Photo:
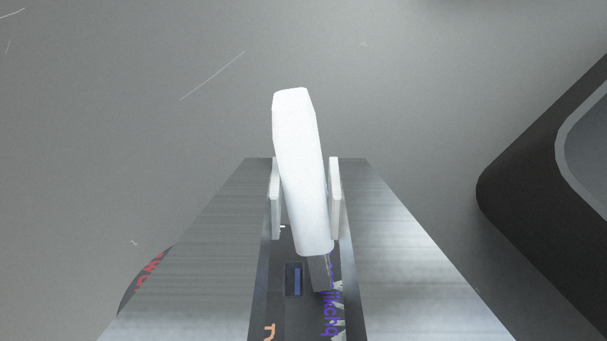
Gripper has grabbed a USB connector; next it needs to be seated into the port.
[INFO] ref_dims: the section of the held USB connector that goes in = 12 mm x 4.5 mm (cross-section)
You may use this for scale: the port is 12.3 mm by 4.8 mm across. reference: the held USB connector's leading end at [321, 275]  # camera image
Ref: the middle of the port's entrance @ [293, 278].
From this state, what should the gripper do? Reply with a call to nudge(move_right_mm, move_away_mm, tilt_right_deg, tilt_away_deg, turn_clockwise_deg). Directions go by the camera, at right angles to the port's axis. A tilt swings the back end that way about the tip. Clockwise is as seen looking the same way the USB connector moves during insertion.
nudge(-7.1, 1.0, 9, -2, 0)
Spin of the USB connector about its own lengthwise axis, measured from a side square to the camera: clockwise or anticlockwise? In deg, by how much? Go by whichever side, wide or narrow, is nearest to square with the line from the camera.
Clockwise, 5.2 deg
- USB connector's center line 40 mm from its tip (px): [295, 131]
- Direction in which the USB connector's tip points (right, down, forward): [0.16, 0.86, 0.48]
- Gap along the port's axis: 0.2 cm
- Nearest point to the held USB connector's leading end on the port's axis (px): [293, 271]
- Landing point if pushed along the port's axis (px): [321, 282]
